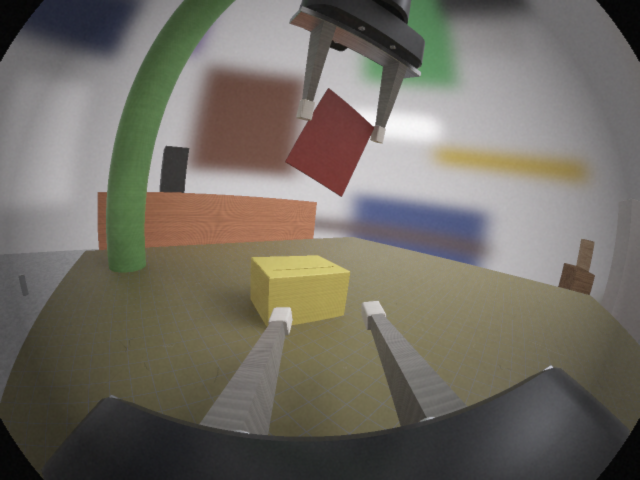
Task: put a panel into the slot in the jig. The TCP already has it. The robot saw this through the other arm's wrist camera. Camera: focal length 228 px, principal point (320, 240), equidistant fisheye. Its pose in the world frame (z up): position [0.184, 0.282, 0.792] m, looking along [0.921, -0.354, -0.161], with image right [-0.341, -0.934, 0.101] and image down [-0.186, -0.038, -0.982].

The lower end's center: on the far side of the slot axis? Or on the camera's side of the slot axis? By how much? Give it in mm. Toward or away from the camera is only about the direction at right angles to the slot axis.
Can't tell exactly from this view: somewhere between 19.0 mm to the camera's side and 7.0 mm to the camera's side. A closer look or another angle would help.
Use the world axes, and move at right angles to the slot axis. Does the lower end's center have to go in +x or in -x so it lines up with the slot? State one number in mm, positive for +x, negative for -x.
9.2
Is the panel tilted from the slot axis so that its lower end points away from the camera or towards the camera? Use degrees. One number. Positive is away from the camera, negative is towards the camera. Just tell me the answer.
-9
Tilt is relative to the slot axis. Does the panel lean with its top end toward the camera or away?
away
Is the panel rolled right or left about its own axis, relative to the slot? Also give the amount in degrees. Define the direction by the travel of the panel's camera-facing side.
0°
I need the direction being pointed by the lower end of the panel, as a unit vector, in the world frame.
[-0.03, 0.37, -0.93]
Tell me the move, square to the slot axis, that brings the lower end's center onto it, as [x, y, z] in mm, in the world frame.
[9.2, -1.4, 0.0]
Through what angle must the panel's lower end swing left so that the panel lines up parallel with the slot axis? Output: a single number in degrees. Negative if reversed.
-20
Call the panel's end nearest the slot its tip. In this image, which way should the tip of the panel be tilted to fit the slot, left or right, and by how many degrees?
Right, 20 degrees
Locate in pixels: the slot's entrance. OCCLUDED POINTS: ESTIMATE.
(304, 268)
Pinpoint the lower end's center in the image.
(315, 180)
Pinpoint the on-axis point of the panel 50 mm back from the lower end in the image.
(341, 129)
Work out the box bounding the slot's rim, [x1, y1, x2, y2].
[272, 266, 333, 270]
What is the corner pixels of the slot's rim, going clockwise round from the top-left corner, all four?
(272, 269), (331, 266), (333, 266), (273, 270)
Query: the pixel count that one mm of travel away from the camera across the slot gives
0.3
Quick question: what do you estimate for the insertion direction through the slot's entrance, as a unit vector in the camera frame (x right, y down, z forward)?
[-0.10, 0.98, 0.16]
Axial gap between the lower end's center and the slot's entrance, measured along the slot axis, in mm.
73.0 mm
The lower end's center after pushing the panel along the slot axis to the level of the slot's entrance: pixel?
(306, 271)
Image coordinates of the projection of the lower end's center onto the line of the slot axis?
(313, 181)
